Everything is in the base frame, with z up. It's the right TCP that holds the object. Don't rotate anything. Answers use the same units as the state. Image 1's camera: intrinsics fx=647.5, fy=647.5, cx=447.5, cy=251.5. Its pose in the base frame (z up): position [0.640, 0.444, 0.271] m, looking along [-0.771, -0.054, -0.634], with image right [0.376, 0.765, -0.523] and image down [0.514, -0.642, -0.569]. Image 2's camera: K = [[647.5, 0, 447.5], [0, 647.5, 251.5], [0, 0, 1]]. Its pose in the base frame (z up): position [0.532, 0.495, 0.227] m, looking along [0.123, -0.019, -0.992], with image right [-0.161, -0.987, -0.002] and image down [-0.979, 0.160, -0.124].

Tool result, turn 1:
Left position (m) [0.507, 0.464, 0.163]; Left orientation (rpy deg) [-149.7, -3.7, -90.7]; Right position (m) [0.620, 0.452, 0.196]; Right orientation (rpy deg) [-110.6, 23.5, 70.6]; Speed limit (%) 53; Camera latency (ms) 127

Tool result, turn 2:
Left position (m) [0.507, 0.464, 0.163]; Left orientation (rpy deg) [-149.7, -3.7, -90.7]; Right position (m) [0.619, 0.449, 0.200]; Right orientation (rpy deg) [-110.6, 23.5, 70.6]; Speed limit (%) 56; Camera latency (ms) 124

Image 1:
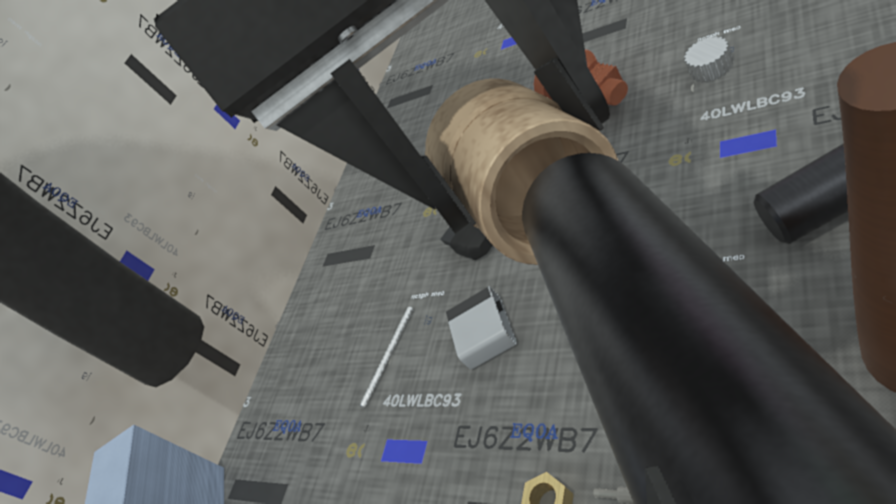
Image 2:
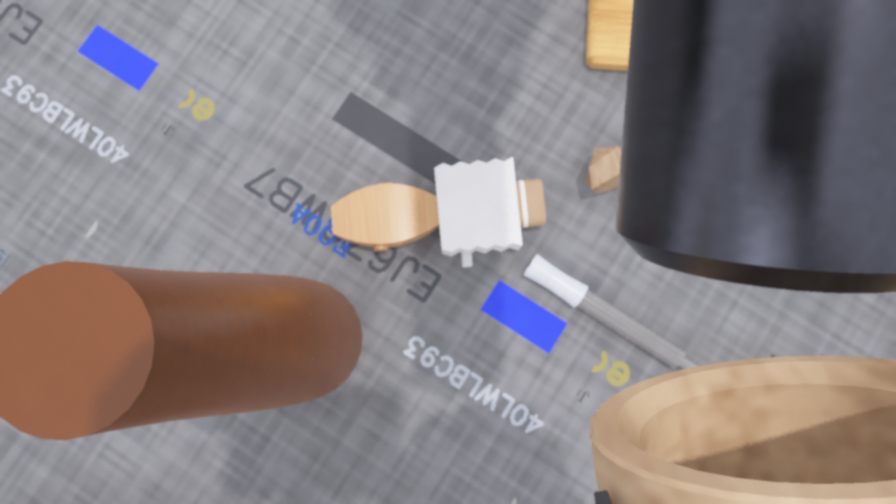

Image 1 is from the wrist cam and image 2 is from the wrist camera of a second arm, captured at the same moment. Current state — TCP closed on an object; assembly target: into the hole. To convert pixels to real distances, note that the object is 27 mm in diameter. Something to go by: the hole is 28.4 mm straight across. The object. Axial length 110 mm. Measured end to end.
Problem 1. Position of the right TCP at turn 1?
[0.620, 0.452, 0.196]
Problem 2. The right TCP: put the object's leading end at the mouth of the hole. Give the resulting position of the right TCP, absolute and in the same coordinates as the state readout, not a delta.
[0.605, 0.448, 0.196]
